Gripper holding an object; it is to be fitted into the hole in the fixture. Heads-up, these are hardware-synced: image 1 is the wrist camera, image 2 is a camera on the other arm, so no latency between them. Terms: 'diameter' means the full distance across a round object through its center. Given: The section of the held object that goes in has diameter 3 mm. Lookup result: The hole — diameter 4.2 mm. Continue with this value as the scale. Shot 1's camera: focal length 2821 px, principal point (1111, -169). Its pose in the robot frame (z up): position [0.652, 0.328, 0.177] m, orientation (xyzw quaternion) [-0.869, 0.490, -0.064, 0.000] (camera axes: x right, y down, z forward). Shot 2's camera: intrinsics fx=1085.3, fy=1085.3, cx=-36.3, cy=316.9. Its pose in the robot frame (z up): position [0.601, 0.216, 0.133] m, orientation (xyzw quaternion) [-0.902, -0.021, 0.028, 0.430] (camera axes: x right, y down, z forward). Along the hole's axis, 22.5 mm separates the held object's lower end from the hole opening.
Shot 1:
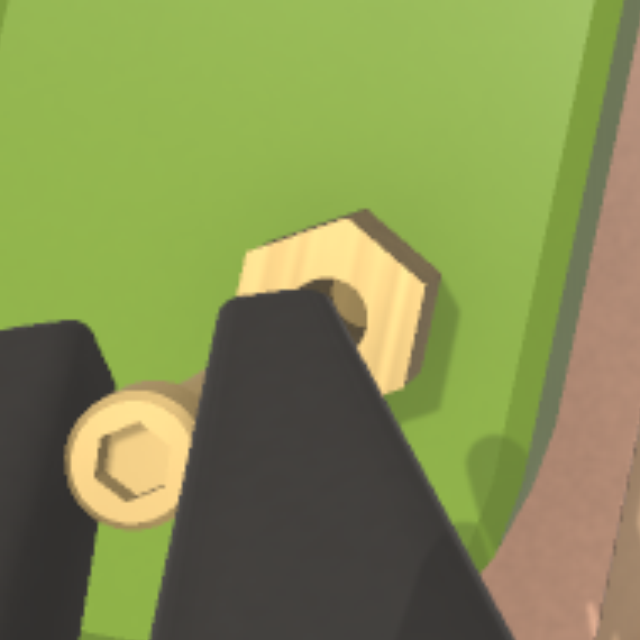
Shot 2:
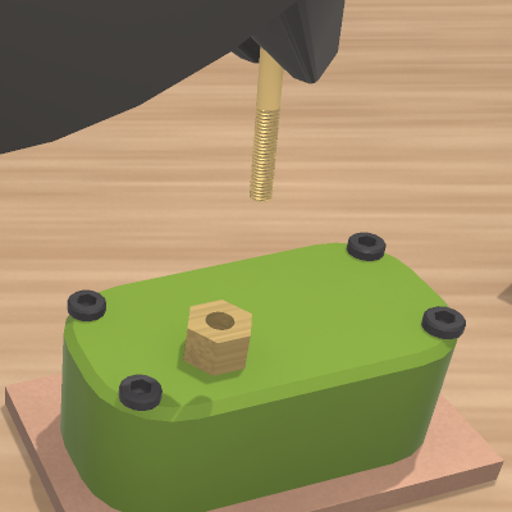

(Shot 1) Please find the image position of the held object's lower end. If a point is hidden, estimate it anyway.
(307, 349)
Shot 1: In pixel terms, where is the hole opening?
(325, 320)
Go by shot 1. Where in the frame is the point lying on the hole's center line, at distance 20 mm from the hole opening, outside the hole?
(247, 371)
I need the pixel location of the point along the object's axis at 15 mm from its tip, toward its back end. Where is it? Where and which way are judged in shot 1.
(208, 413)
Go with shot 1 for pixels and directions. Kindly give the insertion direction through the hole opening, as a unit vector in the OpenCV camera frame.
[-0.11, 0.06, 0.99]
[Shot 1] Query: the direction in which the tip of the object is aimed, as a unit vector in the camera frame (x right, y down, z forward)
[-0.04, 0.03, 1.00]
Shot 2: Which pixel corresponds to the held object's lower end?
(261, 196)
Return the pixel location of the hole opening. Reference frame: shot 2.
(219, 320)
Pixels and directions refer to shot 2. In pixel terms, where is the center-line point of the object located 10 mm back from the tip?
(266, 127)
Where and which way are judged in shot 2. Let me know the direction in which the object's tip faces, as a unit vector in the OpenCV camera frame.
[0.09, 0.80, 0.59]
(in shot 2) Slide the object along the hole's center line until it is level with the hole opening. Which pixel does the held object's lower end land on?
(239, 329)
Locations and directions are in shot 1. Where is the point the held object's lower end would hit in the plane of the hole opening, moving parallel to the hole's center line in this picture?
(384, 295)
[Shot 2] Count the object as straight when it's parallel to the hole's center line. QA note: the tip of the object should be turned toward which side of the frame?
Left
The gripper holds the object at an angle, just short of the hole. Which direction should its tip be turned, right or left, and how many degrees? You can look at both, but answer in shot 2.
Left, 4.0 degrees
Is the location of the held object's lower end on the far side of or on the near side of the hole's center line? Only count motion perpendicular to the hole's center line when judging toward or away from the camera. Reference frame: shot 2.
Near side
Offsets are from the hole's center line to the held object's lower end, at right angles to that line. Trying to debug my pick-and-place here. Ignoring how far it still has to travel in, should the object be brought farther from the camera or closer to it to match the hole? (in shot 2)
Farther
